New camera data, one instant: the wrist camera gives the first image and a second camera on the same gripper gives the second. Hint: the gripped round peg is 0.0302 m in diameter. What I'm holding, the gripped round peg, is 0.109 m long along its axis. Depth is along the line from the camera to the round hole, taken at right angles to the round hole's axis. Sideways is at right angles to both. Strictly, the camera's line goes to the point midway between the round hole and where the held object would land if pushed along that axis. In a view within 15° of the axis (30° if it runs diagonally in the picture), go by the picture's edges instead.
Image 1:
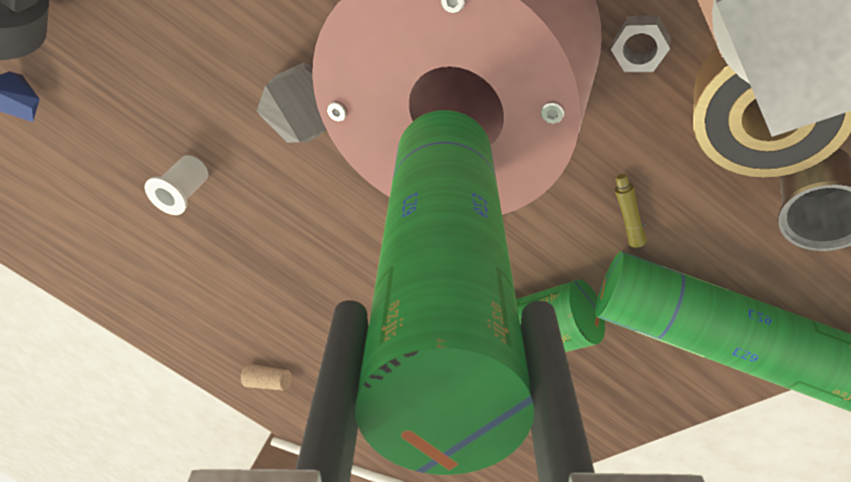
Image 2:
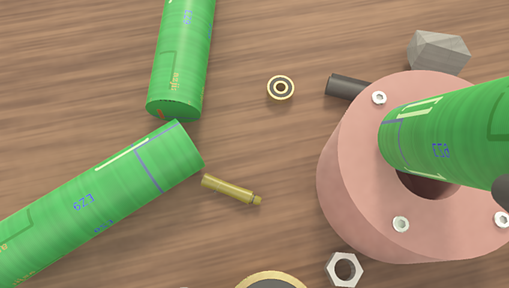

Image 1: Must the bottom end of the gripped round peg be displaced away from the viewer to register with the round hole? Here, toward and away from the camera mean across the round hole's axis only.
no

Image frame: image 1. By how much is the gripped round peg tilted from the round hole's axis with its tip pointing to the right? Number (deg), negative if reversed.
-11

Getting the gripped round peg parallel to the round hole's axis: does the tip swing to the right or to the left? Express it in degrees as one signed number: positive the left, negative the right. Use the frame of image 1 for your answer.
-11

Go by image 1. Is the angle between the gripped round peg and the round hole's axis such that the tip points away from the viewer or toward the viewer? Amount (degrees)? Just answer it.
away, 17°

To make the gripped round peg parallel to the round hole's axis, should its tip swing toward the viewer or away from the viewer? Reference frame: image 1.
toward
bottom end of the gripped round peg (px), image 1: (444, 155)
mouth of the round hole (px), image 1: (455, 112)
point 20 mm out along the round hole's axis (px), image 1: (435, 147)
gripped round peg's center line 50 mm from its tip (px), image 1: (444, 236)
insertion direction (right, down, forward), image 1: [0.32, -0.64, 0.70]
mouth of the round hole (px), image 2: (429, 164)
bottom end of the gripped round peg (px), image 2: (412, 138)
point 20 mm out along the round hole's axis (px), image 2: (453, 150)
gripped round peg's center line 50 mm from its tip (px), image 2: (479, 136)
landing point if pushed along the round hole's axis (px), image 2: (407, 142)
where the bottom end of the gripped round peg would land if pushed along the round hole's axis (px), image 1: (449, 146)

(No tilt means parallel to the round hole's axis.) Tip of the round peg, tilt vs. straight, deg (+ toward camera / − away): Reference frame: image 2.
-14°

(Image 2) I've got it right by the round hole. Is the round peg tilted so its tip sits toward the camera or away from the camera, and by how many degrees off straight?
Tip away from the camera, 14°
